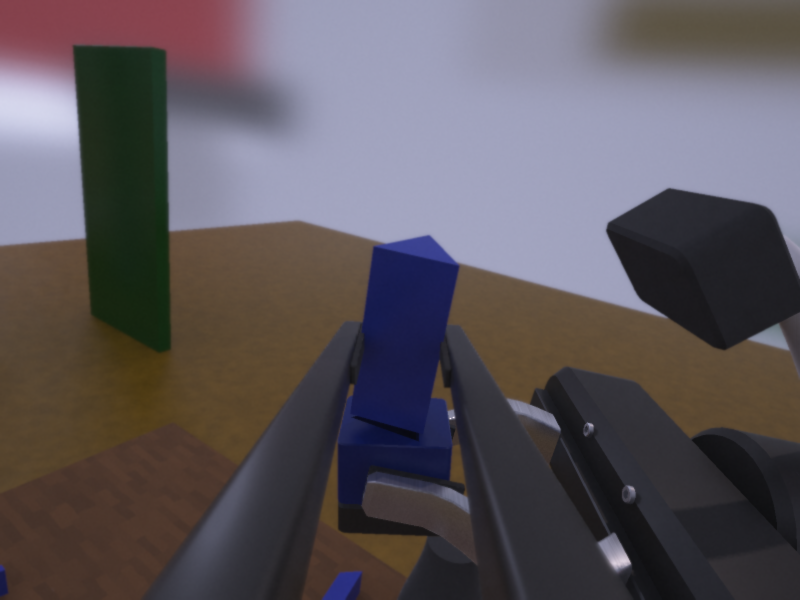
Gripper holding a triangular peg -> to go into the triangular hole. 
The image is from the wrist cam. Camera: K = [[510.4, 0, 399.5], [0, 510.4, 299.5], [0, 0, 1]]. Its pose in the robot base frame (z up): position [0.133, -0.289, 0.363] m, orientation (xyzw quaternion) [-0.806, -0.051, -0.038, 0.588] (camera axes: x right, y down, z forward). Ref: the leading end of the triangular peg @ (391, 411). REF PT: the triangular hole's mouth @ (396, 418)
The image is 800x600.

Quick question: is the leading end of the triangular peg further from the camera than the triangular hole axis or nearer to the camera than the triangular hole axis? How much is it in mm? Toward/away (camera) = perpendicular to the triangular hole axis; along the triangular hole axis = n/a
0 mm
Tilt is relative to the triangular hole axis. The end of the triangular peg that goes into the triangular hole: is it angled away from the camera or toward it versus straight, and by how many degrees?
Away from the camera, 8°
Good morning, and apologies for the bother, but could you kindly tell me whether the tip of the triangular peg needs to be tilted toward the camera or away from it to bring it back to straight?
Toward
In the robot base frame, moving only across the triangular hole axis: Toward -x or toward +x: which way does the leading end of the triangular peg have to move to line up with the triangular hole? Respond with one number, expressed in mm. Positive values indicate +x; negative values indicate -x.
1
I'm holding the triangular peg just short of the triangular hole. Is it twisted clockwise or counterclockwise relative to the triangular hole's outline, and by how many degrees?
Counterclockwise, 18 degrees.
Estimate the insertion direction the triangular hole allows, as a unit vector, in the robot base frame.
[0.09, 0.00, -1.00]
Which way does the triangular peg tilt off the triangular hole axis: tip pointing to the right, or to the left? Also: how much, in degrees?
Left, 7°
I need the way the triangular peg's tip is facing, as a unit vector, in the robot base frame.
[-0.04, 0.13, -0.99]
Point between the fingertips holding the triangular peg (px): (402, 329)
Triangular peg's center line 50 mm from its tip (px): (418, 262)
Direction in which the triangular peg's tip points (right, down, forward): [-0.15, 0.89, 0.42]
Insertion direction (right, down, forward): [-0.03, 0.95, 0.30]
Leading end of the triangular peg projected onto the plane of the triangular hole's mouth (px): (391, 418)
